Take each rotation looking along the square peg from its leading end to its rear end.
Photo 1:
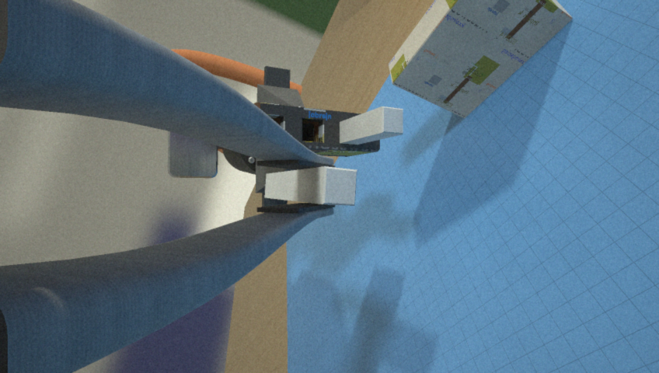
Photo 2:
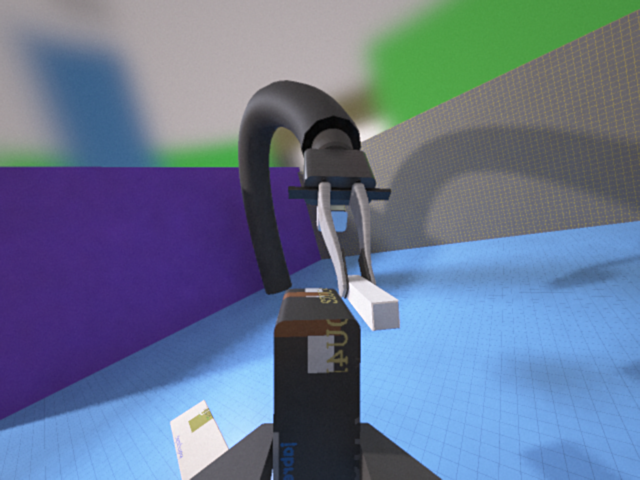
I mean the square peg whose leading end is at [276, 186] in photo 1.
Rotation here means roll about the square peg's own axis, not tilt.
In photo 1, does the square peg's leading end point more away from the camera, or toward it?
away
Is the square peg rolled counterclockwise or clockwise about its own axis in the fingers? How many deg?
4.1° counterclockwise
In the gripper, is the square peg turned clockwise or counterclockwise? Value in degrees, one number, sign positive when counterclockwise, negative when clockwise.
+4.1
